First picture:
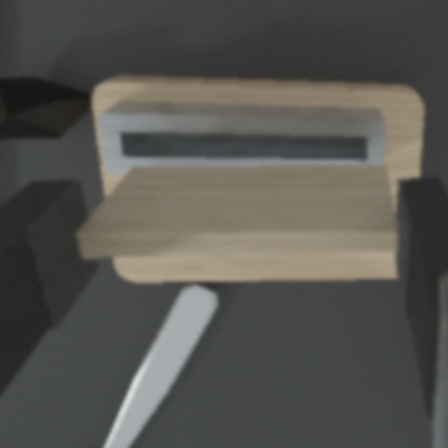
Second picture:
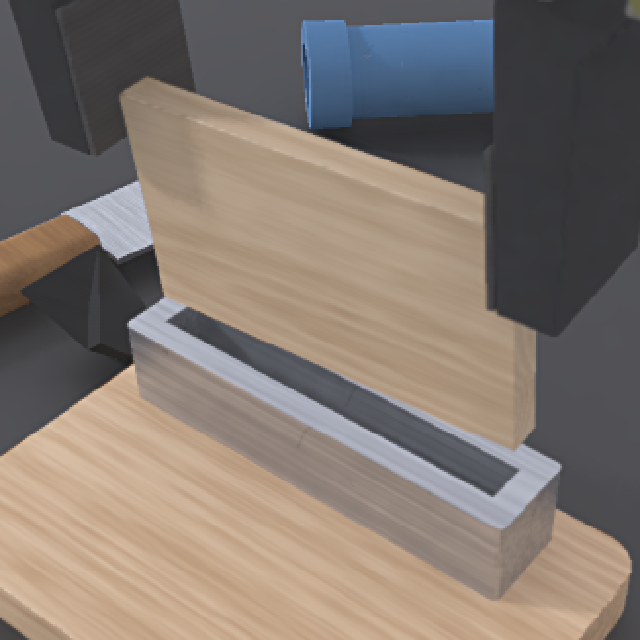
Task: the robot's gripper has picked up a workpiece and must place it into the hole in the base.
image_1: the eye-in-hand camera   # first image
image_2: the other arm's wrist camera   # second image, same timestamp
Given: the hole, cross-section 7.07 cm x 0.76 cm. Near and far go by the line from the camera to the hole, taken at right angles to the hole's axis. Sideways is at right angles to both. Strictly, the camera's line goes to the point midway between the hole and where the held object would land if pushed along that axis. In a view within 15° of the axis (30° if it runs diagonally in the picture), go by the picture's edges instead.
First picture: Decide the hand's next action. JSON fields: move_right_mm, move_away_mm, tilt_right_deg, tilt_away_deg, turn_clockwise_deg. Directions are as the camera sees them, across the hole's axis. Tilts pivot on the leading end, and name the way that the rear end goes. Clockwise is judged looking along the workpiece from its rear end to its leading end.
{"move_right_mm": -6.1, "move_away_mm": -2.7, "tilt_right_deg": 1, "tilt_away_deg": -4, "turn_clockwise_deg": 2}
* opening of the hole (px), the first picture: (248, 146)
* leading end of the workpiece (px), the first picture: (262, 175)
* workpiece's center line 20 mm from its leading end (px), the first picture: (253, 206)
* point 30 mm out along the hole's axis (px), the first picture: (235, 181)
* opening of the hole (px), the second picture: (332, 391)
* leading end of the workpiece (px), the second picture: (337, 358)
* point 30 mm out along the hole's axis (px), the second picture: (327, 245)
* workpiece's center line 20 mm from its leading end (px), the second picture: (325, 258)
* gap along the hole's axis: 12.8 mm
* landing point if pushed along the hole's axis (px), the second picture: (339, 417)
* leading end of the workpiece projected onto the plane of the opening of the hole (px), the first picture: (266, 161)
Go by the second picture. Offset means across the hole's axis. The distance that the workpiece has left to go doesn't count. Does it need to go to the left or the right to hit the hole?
left
